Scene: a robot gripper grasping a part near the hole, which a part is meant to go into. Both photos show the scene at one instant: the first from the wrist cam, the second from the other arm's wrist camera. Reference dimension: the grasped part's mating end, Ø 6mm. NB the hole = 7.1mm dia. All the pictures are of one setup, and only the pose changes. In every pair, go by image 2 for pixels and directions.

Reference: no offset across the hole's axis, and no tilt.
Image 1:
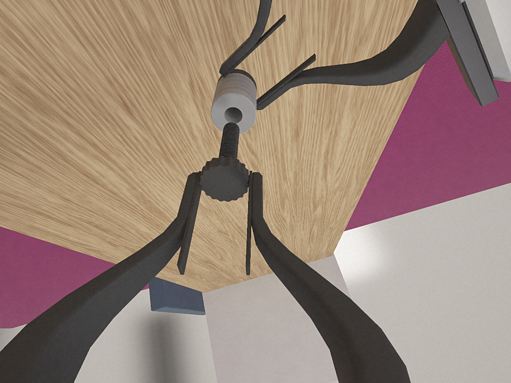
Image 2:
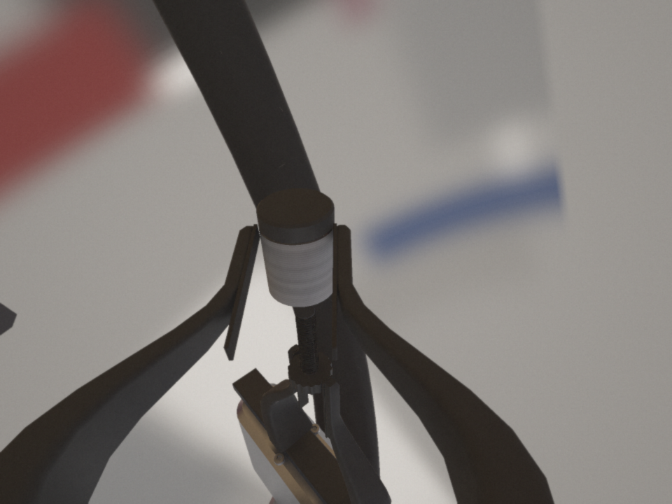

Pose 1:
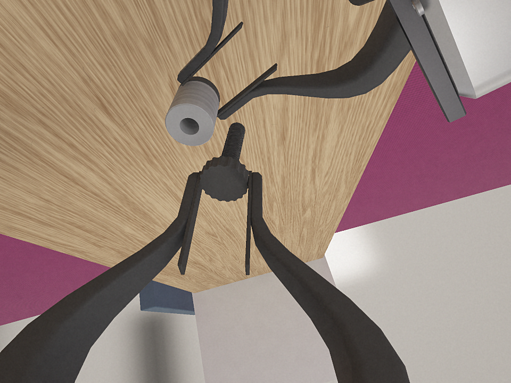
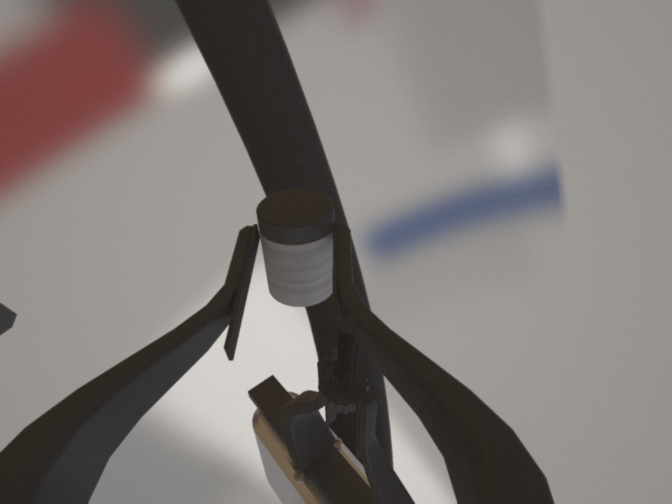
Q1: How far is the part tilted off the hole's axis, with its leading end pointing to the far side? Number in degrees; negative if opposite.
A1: -3
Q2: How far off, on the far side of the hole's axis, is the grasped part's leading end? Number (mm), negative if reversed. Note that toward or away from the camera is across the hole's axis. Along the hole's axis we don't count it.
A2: -13.6
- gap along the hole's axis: 1.1 mm

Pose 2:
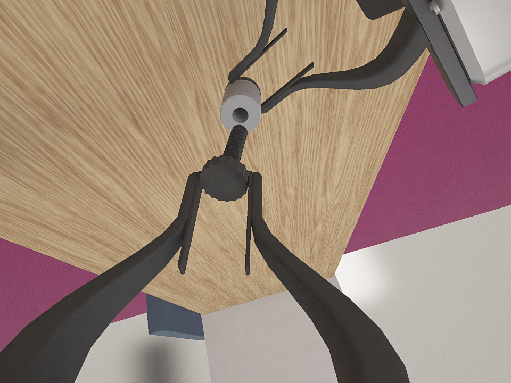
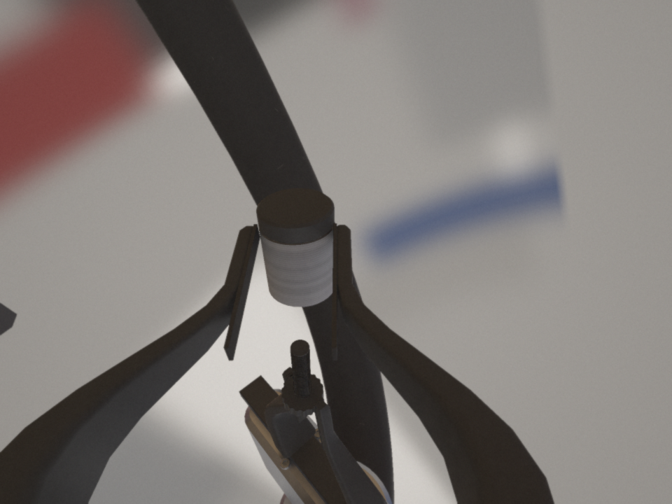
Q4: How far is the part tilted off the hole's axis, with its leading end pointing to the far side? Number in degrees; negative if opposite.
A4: -6
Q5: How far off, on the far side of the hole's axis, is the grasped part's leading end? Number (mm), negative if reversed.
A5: -3.0
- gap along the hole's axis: 21.6 mm
